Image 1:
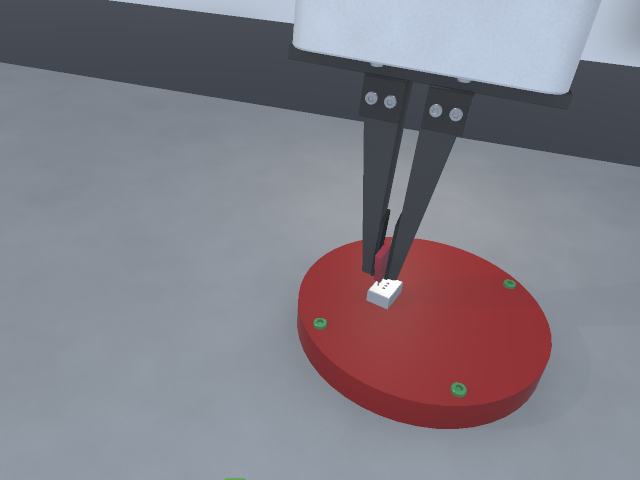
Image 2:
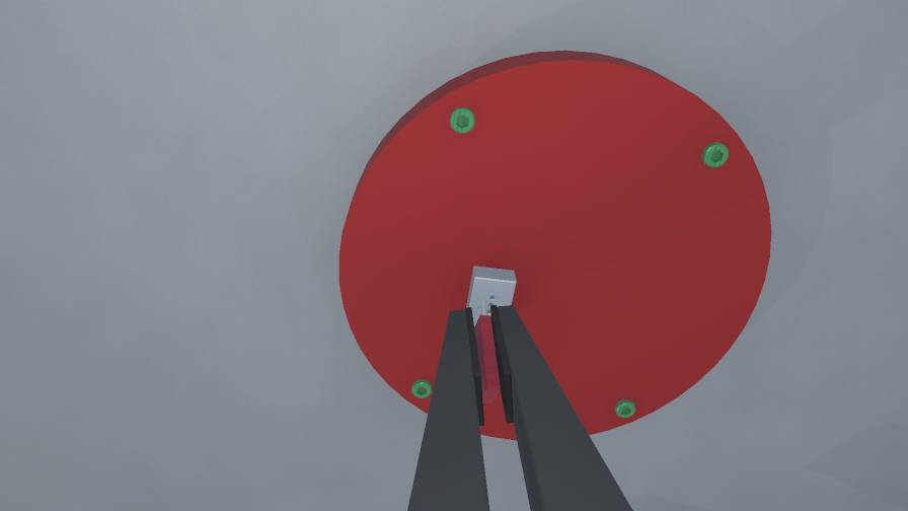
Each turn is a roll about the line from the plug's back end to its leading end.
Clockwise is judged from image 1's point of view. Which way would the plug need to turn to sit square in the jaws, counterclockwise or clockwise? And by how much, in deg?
counterclockwise, 16 degrees

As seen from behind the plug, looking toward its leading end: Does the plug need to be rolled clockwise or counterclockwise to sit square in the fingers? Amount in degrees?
counterclockwise, 16 degrees

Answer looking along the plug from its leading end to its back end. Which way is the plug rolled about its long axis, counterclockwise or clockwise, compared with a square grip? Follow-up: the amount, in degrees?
counterclockwise, 16 degrees

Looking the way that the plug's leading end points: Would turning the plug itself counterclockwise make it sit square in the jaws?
yes
